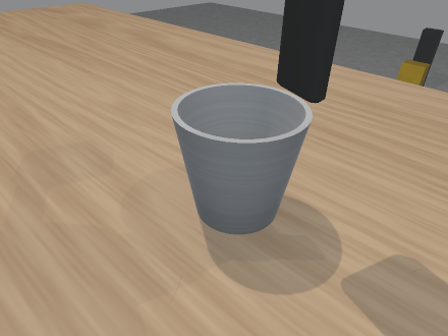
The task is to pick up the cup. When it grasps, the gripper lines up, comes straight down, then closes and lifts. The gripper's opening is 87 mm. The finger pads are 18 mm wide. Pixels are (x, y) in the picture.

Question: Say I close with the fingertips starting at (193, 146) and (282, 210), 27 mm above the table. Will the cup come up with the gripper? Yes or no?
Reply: Yes
